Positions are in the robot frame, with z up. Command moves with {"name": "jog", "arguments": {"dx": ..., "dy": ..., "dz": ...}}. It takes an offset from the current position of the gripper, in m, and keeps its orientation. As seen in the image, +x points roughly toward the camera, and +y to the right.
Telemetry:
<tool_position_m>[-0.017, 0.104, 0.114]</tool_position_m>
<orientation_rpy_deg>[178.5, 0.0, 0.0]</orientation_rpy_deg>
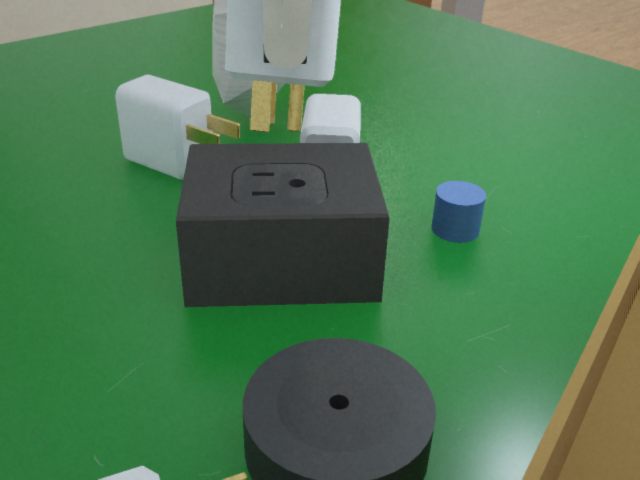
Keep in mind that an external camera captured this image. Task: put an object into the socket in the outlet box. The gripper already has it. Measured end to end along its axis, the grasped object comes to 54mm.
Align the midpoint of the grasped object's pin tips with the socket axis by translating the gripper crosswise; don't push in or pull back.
{"name": "jog", "arguments": {"dx": 0.022, "dy": 0.000, "dz": 0.000}}
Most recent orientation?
[178.5, 0.0, 0.0]
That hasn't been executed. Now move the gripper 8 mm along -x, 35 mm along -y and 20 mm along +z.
{"name": "jog", "arguments": {"dx": -0.008, "dy": -0.035, "dz": 0.020}}
